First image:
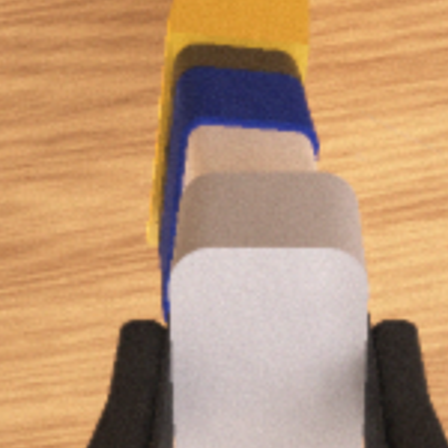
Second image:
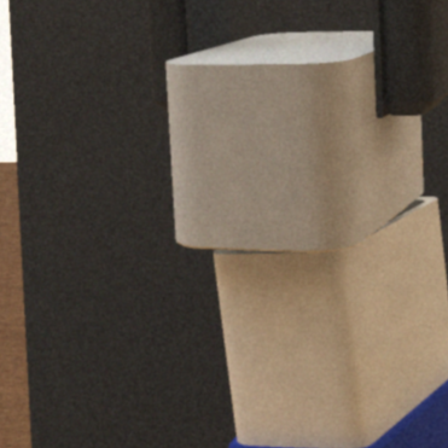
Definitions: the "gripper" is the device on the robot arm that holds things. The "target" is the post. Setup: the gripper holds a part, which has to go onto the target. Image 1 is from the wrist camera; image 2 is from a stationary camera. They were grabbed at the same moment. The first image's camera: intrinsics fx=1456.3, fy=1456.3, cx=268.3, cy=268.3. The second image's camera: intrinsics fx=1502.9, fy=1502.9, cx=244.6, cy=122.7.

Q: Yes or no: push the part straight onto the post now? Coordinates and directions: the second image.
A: No. Tilt the part's back end 4.3° left and 2.2° away from the camera, pivoting on its leading end. Turn it 7.2° clockwise, as seen from its back end. Shift the part 3.1 mm right and 1.4 mm away from the camera. Then guide it straight on.
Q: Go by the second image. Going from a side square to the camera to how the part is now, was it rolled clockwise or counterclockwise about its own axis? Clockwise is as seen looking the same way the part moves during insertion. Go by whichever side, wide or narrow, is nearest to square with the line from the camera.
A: Clockwise
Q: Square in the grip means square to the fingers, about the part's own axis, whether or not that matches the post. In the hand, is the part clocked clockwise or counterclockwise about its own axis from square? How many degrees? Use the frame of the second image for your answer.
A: 0.0°
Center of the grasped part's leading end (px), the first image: [268, 304]
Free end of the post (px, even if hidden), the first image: [250, 313]
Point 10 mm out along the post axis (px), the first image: [256, 350]
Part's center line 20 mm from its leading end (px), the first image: [268, 381]
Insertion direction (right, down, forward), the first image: [-0.08, -0.47, 0.88]
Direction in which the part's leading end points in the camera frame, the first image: [0.00, -0.47, 0.89]
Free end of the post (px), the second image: [330, 223]
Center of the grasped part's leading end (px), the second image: [306, 216]
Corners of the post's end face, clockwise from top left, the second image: [205, 254], [323, 200], [443, 195], [339, 252]
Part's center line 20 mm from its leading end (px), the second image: [300, 66]
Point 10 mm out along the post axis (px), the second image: [321, 150]
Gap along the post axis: 1.7 mm
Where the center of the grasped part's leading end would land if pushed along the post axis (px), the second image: [308, 228]
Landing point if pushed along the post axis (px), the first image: [267, 298]
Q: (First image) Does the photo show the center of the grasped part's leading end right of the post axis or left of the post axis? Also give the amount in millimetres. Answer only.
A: Right, 2.7 mm
